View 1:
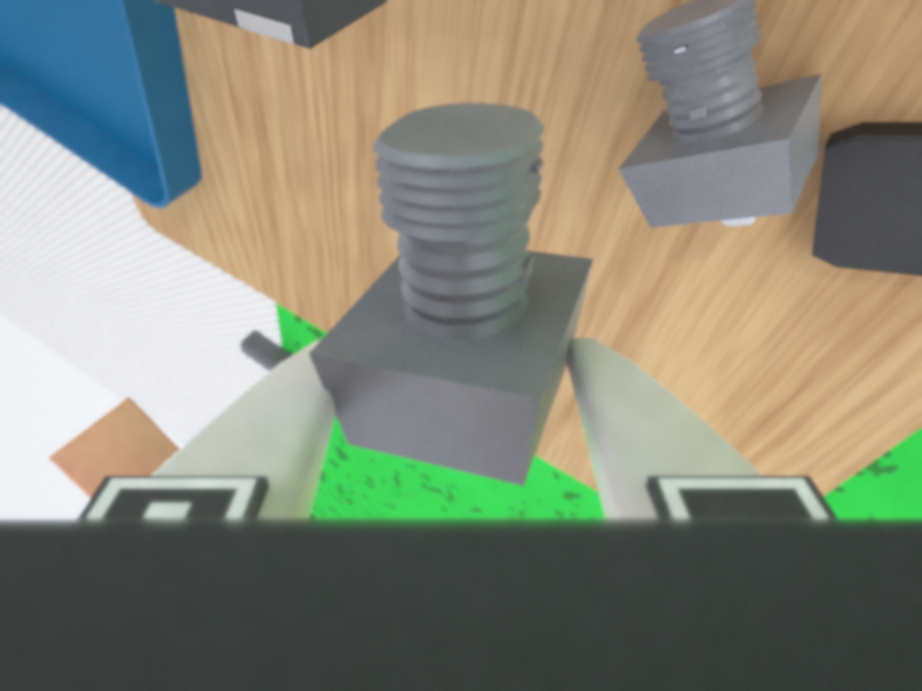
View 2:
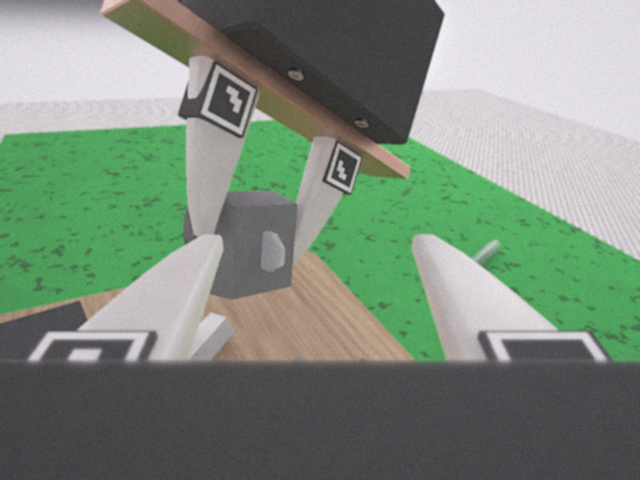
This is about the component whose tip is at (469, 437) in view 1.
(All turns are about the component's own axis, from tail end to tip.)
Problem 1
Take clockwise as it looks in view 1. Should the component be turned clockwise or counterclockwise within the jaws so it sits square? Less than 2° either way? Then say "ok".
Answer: counterclockwise
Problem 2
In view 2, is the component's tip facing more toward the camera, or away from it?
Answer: toward
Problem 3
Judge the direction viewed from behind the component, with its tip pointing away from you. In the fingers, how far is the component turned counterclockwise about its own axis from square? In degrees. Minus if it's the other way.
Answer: -20
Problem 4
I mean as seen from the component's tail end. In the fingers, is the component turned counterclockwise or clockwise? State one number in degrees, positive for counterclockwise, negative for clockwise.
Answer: -20
